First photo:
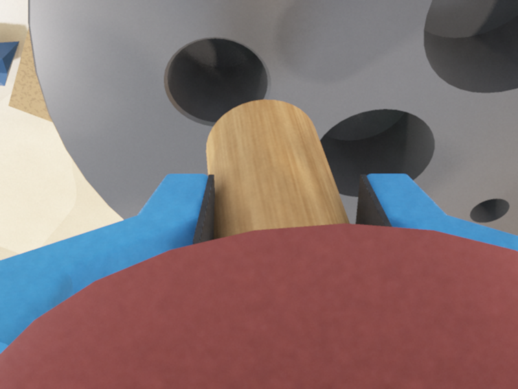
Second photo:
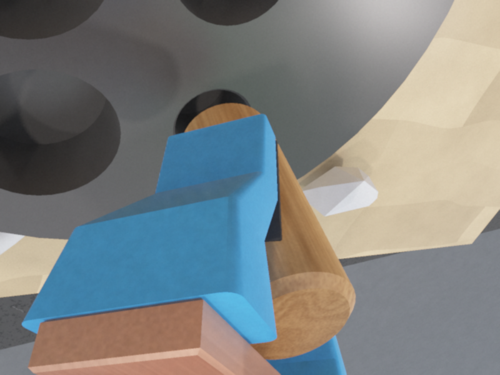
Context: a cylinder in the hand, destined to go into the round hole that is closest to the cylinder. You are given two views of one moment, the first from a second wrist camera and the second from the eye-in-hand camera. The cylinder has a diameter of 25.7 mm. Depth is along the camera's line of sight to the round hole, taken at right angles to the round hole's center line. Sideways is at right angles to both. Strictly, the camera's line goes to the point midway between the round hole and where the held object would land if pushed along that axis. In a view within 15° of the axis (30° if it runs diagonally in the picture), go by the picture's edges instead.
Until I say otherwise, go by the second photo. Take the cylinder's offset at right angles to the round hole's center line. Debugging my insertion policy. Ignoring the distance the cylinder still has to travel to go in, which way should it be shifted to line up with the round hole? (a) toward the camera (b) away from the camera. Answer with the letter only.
b
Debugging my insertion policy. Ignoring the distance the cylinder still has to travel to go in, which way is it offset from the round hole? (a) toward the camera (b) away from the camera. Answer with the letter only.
a
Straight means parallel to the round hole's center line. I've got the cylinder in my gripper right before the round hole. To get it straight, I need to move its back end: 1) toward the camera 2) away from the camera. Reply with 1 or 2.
2
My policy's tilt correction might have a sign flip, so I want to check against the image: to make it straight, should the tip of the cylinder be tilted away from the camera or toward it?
The tip should be tilted toward the camera.
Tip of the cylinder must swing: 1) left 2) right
1
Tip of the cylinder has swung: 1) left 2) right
2
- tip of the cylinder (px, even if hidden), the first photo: [261, 142]
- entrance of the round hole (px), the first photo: [217, 85]
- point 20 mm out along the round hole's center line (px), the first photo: [215, 136]
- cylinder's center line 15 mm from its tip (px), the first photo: [270, 185]
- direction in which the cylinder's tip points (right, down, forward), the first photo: [-0.13, -0.68, 0.72]
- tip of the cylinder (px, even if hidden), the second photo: [225, 139]
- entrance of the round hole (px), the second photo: [213, 125]
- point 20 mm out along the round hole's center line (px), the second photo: [233, 162]
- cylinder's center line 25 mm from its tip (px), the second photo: [246, 194]
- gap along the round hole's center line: 21 mm
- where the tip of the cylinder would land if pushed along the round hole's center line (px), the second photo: [203, 101]
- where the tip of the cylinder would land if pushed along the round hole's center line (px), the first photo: [258, 88]
